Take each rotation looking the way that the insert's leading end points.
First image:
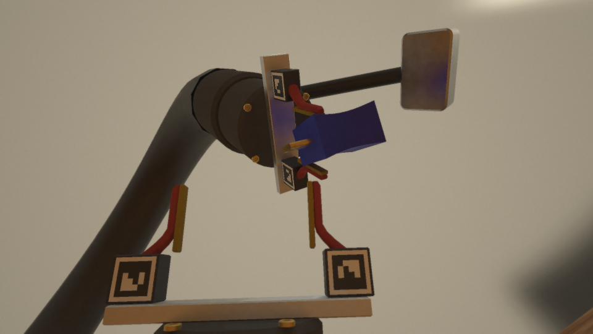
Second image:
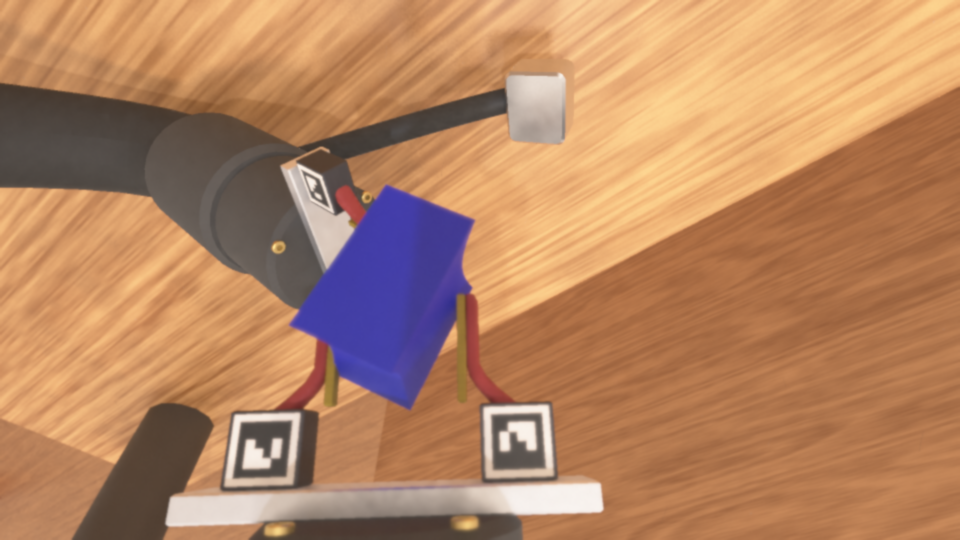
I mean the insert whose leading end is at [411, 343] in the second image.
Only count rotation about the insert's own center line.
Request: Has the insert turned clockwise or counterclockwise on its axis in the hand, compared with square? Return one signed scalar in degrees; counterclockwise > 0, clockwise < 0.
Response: -26
